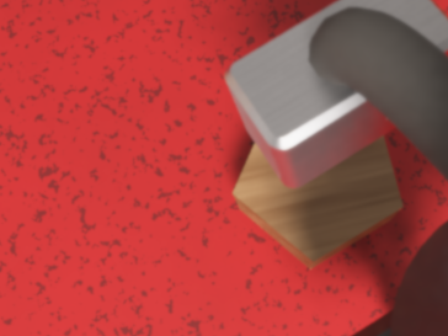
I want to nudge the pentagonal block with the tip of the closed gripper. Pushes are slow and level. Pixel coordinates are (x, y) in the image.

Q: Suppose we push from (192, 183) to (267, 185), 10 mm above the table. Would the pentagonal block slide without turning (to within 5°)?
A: Yes

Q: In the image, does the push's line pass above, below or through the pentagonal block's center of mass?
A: Through it
